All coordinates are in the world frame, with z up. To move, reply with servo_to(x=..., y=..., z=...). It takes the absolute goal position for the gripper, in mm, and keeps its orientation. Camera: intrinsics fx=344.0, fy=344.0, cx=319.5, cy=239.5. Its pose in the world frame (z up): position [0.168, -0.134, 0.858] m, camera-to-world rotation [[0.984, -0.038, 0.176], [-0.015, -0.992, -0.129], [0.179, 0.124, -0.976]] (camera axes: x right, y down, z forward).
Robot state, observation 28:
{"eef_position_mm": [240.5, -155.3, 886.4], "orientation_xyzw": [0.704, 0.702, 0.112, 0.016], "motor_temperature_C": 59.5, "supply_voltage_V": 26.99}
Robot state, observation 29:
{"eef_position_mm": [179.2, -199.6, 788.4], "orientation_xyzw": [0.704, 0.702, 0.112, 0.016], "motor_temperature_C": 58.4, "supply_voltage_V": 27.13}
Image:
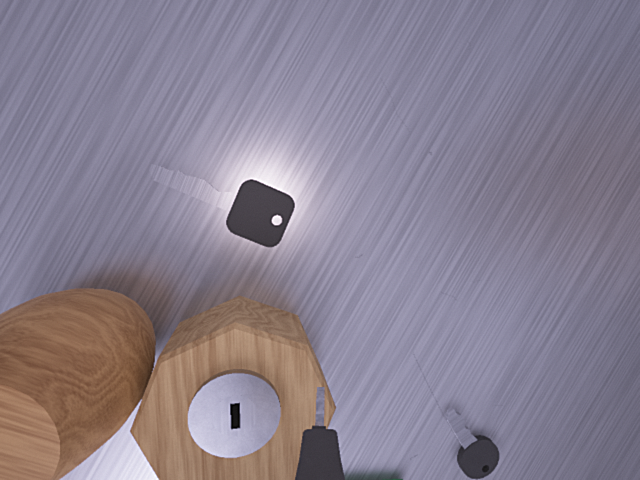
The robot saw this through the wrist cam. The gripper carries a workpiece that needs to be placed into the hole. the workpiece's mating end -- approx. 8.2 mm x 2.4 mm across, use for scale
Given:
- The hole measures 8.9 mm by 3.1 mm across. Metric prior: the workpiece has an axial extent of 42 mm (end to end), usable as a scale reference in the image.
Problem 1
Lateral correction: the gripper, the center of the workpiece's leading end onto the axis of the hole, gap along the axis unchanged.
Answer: servo_to(x=151.7, y=-206.6, z=788.4)

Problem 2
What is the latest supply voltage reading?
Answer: 27.13 V

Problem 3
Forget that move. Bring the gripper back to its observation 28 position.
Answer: servo_to(x=240.5, y=-155.3, z=886.4)
